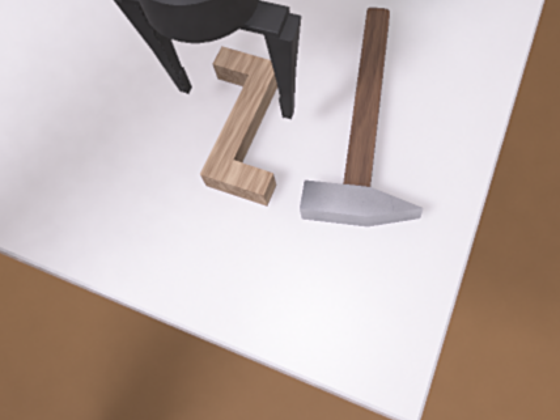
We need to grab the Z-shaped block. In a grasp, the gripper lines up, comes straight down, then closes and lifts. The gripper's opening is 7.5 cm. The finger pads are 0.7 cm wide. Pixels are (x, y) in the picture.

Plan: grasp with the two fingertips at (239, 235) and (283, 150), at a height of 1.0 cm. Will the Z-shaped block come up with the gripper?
Yes.
